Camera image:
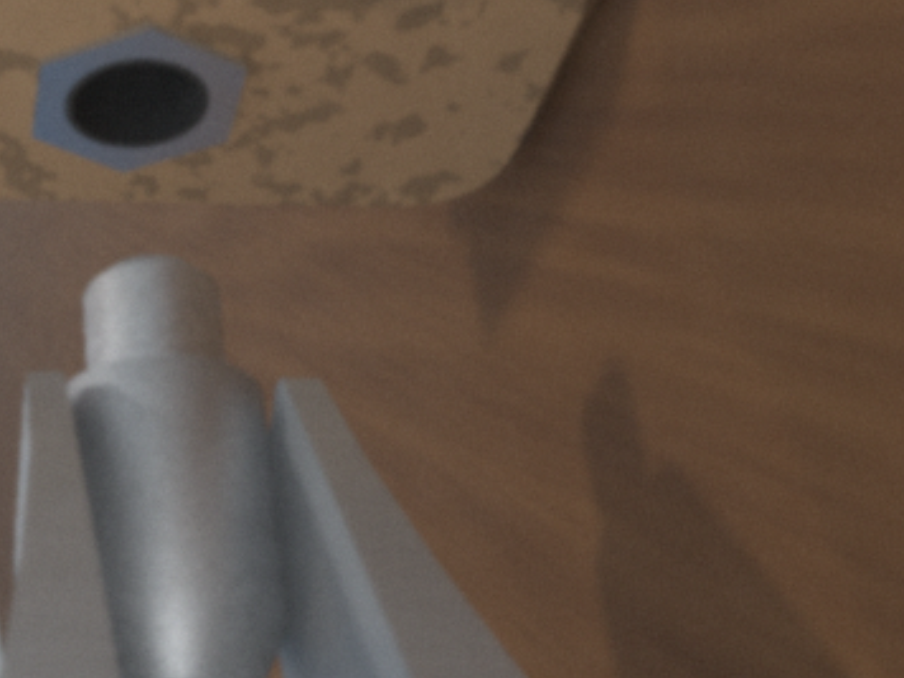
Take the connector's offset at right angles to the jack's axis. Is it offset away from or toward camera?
Toward
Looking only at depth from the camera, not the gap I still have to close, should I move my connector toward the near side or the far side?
Toward the far side.
